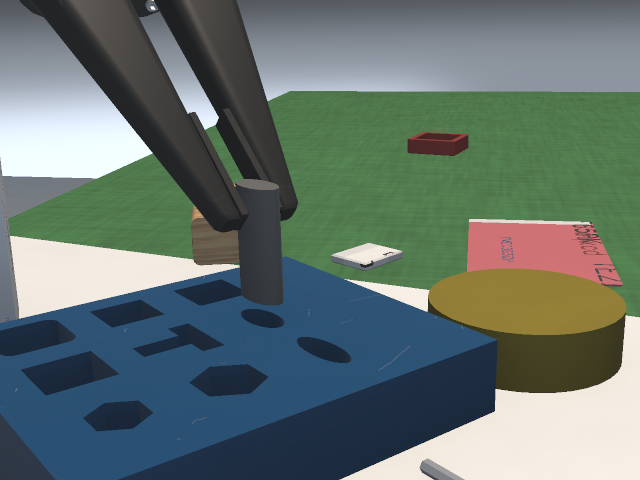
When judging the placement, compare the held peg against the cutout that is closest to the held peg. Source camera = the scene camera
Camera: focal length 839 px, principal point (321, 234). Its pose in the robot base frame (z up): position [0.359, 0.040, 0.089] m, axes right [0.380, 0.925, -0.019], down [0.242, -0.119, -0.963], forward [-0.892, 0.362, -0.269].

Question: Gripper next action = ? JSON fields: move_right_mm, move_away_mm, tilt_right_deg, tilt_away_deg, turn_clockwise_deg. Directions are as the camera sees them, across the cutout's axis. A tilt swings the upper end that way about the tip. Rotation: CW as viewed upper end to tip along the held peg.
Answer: {"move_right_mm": -0.2, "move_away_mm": -0.1, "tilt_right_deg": 0, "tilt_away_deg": 0, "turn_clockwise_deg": 0}

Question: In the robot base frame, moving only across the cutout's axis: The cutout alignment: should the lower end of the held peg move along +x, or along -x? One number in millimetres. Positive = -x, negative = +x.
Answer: 0

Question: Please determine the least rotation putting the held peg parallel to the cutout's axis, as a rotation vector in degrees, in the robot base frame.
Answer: [0, 0, 0]

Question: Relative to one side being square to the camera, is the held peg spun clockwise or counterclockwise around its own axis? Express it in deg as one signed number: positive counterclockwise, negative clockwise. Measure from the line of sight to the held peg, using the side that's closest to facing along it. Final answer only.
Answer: 32

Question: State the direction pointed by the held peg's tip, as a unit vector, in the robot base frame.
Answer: [0.00, 0.01, -1.00]

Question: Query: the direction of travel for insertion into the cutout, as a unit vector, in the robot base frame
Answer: [0.00, 0.00, -1.00]
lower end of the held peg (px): (262, 296)
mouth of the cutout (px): (262, 318)
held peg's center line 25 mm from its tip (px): (257, 203)
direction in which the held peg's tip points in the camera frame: [0.02, 0.96, 0.27]
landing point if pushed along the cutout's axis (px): (262, 317)
